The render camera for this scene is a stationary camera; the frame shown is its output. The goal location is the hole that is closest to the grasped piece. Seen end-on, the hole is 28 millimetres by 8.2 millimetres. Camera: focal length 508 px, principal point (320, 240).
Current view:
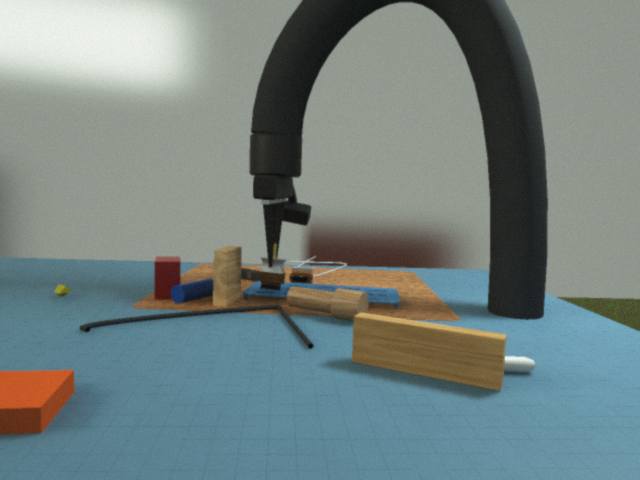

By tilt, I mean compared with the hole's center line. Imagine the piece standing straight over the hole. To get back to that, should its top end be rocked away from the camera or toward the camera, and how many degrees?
Toward the camera, 6 degrees.

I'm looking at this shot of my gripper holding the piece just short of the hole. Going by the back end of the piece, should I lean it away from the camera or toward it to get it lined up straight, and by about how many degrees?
Toward the camera, 6°

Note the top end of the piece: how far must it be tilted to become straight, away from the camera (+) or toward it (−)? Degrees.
-6°

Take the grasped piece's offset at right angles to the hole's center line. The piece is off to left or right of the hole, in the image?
Right

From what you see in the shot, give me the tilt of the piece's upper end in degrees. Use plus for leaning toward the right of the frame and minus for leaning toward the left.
4°
